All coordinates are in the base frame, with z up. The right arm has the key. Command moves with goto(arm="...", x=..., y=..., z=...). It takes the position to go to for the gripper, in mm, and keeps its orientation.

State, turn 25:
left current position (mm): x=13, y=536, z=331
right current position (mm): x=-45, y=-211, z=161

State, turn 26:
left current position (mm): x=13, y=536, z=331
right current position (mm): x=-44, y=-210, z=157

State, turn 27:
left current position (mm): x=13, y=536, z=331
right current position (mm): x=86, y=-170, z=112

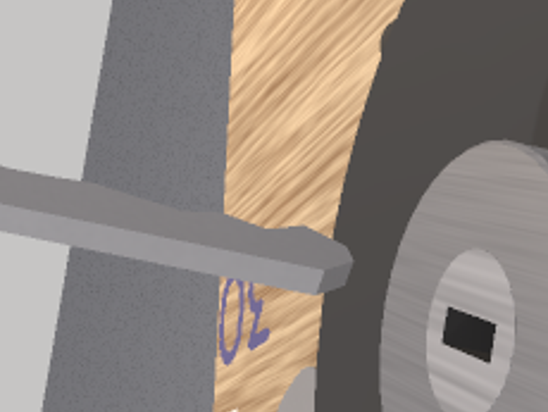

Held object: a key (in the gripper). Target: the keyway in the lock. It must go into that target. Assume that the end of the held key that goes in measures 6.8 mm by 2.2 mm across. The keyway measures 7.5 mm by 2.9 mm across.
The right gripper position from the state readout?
x=86, y=-170, z=112

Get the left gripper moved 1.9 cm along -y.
goto(arm="left", x=13, y=517, z=331)
